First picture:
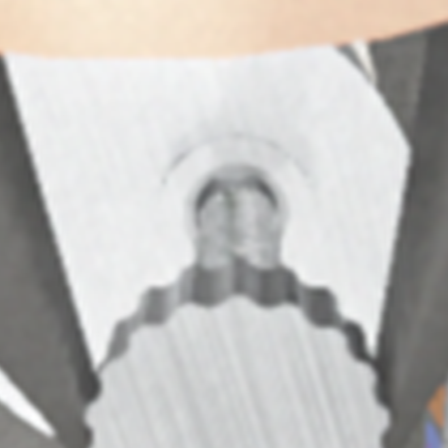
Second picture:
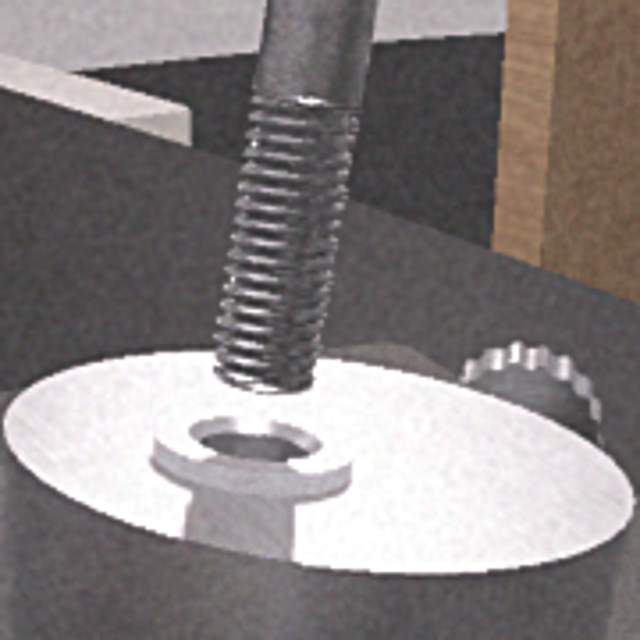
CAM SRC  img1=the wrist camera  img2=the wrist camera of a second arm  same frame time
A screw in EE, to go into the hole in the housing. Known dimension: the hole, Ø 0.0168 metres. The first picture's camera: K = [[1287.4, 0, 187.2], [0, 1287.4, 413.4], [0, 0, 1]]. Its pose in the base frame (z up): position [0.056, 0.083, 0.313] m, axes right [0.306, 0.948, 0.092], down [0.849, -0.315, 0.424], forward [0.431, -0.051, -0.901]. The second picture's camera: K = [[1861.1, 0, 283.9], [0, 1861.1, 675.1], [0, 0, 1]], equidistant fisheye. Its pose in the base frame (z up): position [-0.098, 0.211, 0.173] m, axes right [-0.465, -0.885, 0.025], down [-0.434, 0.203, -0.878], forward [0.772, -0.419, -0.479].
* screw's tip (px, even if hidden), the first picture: (238, 227)
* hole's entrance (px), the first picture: (236, 215)
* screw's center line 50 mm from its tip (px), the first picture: (237, 327)
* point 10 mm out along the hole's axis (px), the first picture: (237, 232)
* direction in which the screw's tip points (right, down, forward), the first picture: [0.04, -0.44, 0.90]
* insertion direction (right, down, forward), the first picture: [0.01, -0.46, 0.89]
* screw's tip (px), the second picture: (262, 379)
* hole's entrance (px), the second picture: (255, 437)
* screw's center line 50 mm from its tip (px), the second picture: (315, 49)
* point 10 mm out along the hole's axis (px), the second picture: (263, 374)
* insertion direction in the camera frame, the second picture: [-0.12, 0.89, 0.43]
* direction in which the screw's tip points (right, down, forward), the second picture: [-0.15, 0.88, 0.44]
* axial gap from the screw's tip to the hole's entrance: 9 mm
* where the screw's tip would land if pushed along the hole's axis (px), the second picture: (255, 439)
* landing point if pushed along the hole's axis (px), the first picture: (236, 211)
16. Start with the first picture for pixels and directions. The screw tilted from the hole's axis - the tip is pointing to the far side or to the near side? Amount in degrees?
far side, 1°
